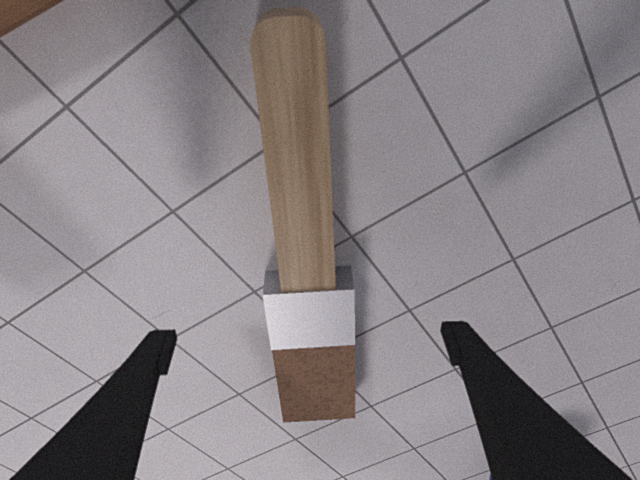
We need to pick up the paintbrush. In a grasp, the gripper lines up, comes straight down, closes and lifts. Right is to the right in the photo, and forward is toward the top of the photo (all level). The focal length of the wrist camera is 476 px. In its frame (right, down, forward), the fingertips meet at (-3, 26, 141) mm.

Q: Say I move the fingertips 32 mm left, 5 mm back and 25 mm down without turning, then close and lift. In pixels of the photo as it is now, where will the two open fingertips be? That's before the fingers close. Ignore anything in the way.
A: (98, 293) and (327, 287)

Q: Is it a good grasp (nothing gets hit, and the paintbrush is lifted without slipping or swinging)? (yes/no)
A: no

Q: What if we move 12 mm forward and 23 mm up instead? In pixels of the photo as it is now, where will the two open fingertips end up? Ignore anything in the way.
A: (148, 366) and (469, 356)

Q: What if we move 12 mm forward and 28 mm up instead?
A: (143, 384) and (476, 374)

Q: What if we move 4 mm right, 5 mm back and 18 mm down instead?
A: (204, 303) and (438, 297)
